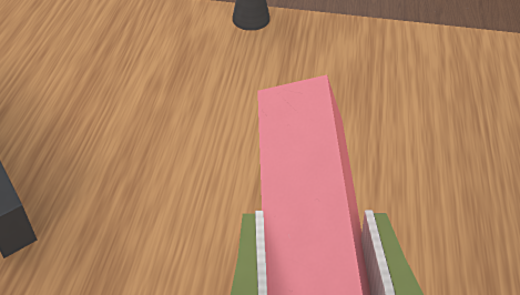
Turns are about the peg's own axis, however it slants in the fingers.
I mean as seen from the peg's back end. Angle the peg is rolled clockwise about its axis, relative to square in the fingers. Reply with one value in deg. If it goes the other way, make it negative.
-18

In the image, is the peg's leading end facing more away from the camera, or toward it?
Away

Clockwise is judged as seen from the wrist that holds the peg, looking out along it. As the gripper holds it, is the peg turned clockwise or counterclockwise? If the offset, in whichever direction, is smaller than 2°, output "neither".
Counterclockwise
